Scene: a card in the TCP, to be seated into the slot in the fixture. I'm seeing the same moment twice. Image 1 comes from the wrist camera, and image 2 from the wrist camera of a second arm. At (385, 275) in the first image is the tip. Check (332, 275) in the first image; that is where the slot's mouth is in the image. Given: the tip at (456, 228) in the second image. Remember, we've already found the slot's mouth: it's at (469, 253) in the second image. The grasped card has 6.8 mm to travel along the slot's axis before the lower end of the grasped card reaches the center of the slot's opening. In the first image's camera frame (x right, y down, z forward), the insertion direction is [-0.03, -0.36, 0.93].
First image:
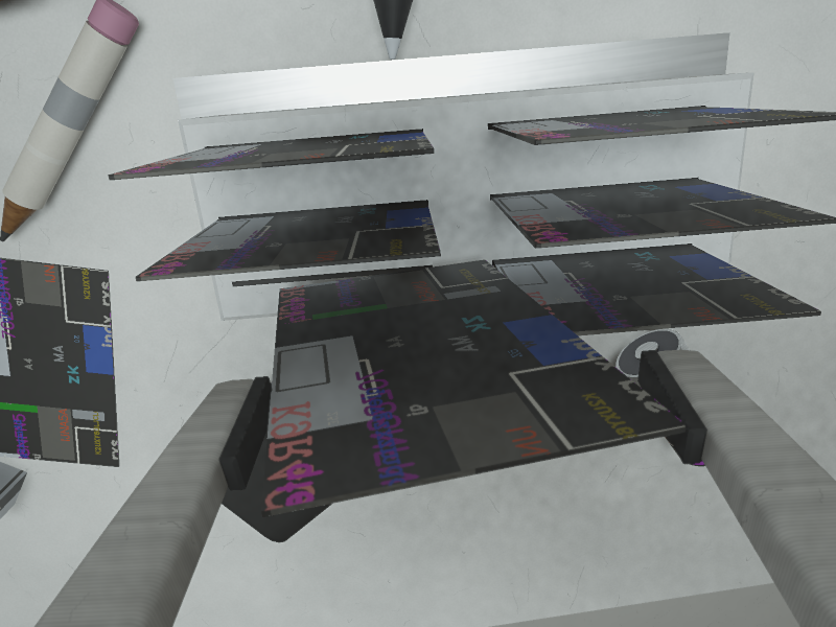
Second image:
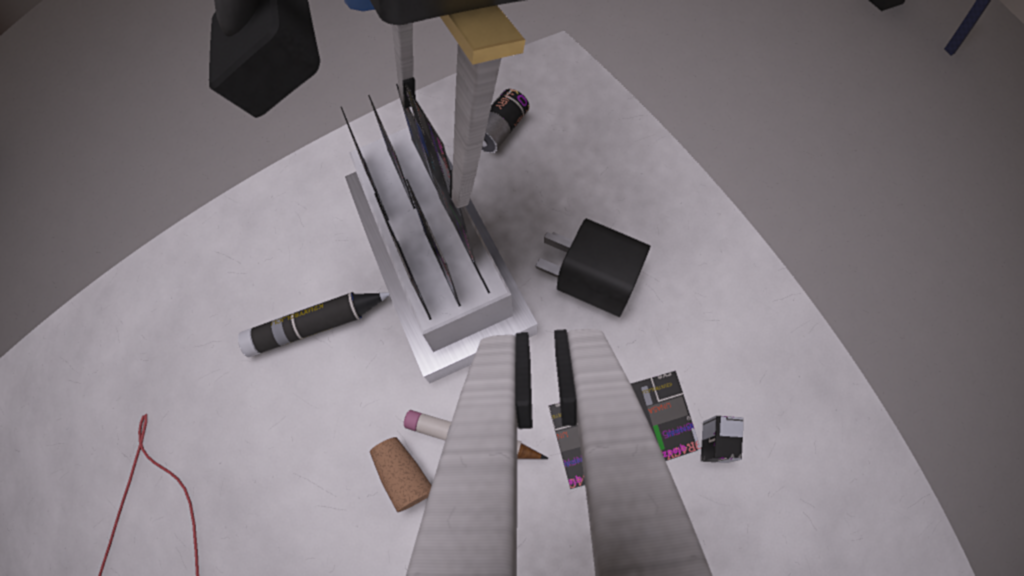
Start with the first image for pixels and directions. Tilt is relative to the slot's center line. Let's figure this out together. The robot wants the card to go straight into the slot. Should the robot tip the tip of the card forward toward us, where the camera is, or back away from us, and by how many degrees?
Forward toward us, 3 degrees.
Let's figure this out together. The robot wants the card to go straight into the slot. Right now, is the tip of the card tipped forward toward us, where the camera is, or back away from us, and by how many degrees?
Back away from us, 3 degrees.
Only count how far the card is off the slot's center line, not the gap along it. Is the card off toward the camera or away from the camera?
toward the camera
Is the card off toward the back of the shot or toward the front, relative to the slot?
Toward the front
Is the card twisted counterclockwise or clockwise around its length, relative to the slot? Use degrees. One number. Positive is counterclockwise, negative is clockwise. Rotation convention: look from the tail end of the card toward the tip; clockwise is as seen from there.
+1
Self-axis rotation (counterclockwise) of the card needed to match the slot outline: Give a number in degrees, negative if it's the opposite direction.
-1
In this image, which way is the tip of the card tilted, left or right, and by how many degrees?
Left, 9 degrees
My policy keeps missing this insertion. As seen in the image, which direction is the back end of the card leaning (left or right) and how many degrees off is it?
Right, 9 degrees
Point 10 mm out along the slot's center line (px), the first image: (328, 287)
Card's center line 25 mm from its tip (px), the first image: (401, 306)
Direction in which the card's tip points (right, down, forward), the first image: [-0.20, -0.34, 0.92]
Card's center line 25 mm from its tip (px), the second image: (447, 199)
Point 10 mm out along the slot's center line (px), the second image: (467, 245)
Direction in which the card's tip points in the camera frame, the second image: [0.10, 0.53, 0.84]
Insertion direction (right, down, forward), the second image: [0.03, 0.40, 0.92]
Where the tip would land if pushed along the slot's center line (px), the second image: (457, 234)
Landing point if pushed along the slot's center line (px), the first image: (385, 267)
